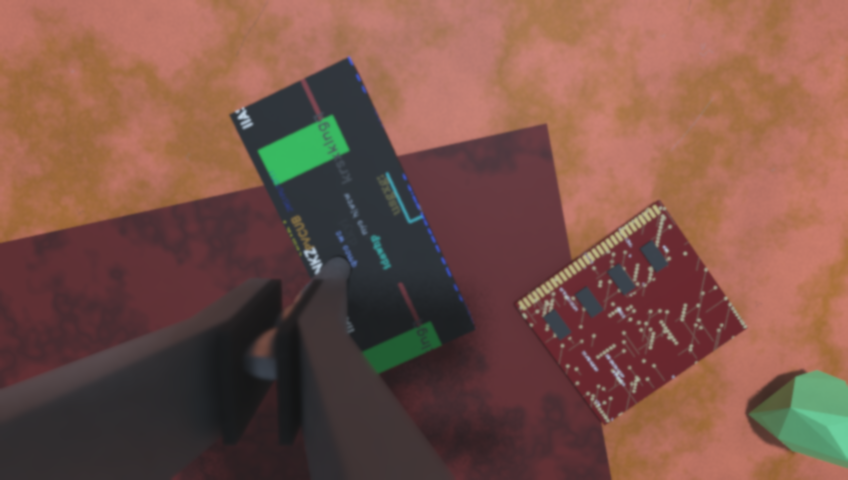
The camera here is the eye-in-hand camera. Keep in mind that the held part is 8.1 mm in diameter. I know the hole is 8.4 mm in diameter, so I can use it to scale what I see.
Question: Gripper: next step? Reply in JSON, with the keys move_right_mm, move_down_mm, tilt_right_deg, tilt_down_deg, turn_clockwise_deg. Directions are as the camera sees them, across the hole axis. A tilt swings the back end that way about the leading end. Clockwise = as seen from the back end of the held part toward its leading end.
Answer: {"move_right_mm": 0.0, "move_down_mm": 0.0, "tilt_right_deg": 0, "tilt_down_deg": 0, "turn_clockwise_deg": 0}

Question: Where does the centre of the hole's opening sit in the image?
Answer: [338, 268]

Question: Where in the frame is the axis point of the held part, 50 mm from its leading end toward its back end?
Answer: [307, 309]

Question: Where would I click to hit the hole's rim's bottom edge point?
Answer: [339, 281]

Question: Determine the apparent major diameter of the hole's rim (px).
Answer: 26 px

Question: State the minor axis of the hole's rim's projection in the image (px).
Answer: 25 px

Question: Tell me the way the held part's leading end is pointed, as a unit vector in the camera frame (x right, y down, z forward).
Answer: [0.00, -0.13, 0.99]

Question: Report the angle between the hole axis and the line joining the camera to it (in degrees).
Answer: 13 degrees

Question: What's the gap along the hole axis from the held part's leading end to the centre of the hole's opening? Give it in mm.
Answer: Can't tell exactly from nearly end-on: about 0 to 8 mm. A side view would help.

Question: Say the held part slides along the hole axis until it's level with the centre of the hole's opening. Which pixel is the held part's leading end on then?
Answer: [338, 268]

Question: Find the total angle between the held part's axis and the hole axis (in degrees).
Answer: 0 degrees
